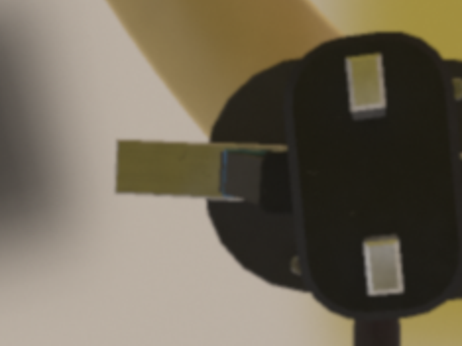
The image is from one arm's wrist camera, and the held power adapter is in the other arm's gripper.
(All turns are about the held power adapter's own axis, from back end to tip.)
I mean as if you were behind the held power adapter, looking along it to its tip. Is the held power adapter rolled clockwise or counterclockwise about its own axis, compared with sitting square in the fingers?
Clockwise

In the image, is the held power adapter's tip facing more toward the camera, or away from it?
Toward
